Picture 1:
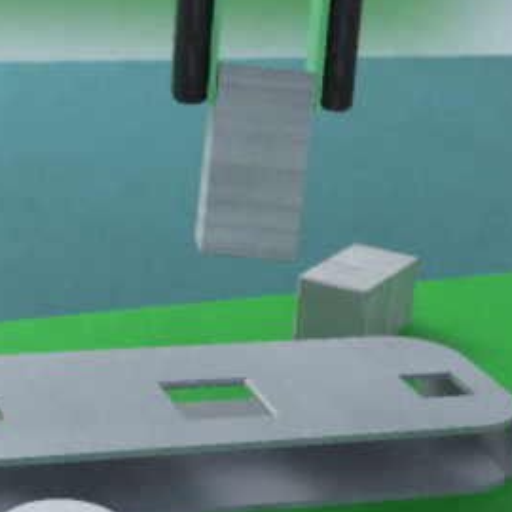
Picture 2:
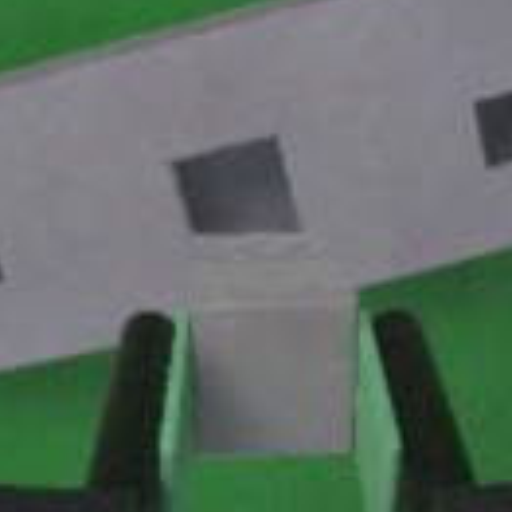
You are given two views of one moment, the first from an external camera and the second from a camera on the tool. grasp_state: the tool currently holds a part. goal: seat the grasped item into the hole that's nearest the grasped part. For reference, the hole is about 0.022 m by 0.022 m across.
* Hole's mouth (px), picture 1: (217, 397)
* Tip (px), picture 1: (243, 252)
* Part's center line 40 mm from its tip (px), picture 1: (261, 79)
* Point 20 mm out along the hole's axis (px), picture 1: (223, 321)
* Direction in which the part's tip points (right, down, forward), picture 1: [-0.10, 0.97, 0.20]
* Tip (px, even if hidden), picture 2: (256, 294)
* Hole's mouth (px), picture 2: (238, 200)
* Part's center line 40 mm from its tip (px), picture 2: (273, 374)
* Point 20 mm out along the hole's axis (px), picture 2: (238, 238)
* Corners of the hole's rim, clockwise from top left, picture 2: (172, 164), (276, 137), (302, 235), (201, 260)
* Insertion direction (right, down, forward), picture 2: [0.00, -0.26, 0.97]
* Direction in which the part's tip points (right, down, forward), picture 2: [-0.04, -0.08, 1.00]
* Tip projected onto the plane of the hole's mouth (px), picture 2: (253, 212)
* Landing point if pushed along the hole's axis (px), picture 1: (230, 402)

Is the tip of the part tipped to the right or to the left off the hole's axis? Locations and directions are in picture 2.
Left

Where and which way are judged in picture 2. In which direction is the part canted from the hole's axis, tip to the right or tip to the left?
Left

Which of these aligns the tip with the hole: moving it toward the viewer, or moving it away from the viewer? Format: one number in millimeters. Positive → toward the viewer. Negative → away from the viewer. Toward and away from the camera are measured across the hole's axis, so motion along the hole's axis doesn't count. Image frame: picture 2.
2.7

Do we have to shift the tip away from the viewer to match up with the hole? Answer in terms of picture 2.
No

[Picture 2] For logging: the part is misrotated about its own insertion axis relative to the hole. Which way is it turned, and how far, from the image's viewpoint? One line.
clockwise 15 degrees

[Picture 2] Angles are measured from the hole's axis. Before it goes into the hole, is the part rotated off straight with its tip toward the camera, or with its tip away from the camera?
It's rotated with its tip away from the camera.
